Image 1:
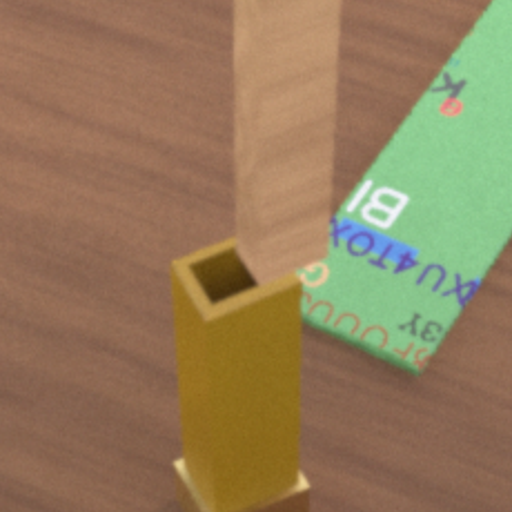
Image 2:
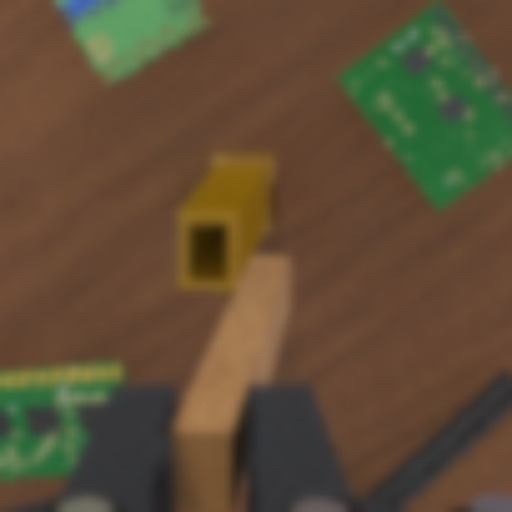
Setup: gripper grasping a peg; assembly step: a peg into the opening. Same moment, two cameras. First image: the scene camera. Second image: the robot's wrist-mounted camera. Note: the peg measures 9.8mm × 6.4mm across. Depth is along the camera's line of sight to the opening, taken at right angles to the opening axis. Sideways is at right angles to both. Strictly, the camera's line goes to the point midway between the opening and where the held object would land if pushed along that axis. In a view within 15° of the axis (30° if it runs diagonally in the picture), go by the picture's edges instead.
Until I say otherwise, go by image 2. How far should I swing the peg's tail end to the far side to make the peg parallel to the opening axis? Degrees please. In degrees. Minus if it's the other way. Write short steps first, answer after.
If it were straight, the peg would be seen about 17° from end-on
It's seen about 16° from end-on
Its tail end leans 17 - 16 = 1° to the near side, so its leading end points to the far side
Answer: +1
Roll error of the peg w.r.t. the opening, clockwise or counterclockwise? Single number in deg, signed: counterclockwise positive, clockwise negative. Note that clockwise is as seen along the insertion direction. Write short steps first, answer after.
Across its leading end, its midline runs from [251, 282] to [289, 283]
Matched to the opening, that would run from [251, 282] to [289, 284]
So it's rolled about 1° counterclockwise
Answer: +1
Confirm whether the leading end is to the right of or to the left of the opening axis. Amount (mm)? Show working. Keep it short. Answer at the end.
Leading end at [270, 283], opening at [207, 252]
Gap along the axis ≈ 19.1 mm
Pushed straight in, it lands at [280, 255]
Its miss has a component of 66.7 px right
Scale that way ≈ 5.35 px/mm
Offset = 66.7 / 5.35 = 12.5 mm
Answer: right, 12.5 mm
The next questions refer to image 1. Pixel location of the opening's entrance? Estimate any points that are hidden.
[235, 270]
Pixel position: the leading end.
[282, 254]
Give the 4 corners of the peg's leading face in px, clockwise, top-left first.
[236, 251], [303, 222], [328, 257], [259, 286]
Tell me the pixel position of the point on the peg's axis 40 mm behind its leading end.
[286, 32]
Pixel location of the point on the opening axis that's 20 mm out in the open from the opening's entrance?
[233, 177]
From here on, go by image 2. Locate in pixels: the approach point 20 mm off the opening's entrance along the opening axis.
[190, 281]
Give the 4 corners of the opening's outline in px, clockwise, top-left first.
[187, 222], [228, 224], [227, 281], [187, 279]
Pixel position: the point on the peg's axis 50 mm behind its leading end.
[234, 384]
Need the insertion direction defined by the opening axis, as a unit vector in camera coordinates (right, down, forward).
[0.12, -0.20, 0.97]
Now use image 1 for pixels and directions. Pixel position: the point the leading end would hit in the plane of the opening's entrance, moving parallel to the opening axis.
[281, 341]
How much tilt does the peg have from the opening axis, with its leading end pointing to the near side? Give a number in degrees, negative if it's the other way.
0
